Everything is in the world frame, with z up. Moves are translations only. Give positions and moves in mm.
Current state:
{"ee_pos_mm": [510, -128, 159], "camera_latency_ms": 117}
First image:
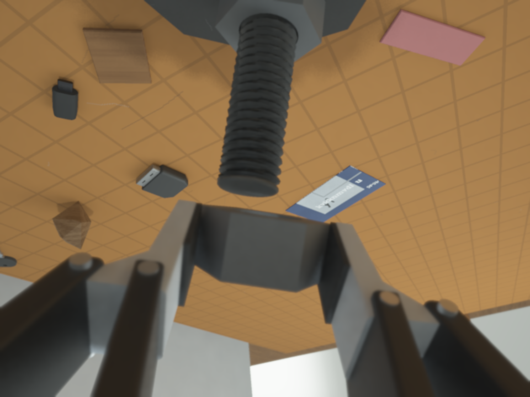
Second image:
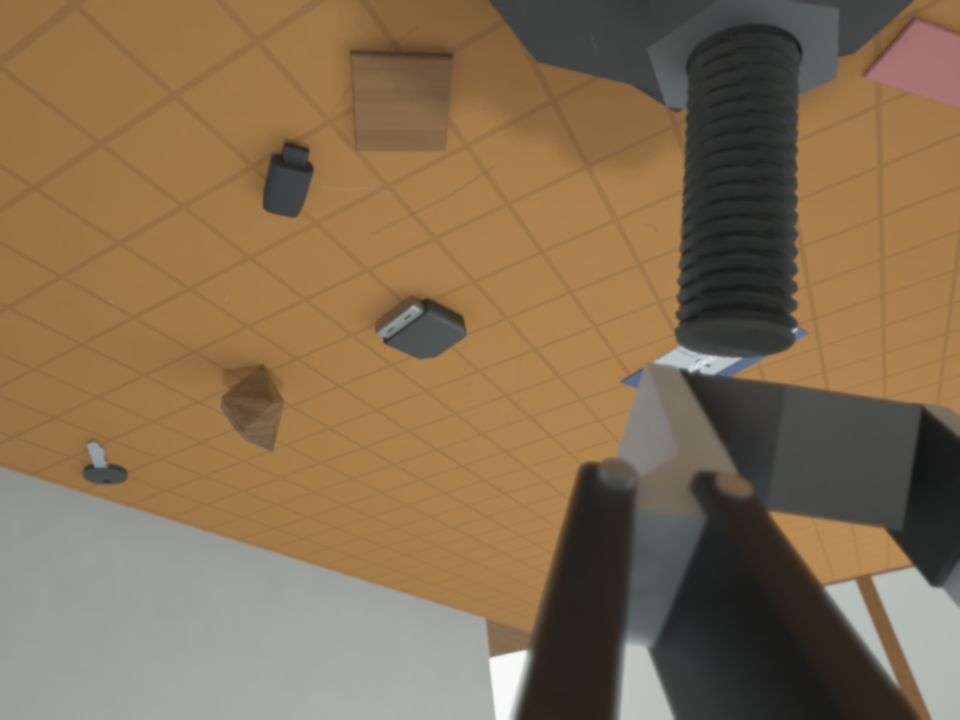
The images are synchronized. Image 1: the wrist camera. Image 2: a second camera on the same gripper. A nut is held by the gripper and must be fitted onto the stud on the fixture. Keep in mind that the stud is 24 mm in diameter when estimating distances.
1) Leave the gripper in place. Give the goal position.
[510, -128, 159]
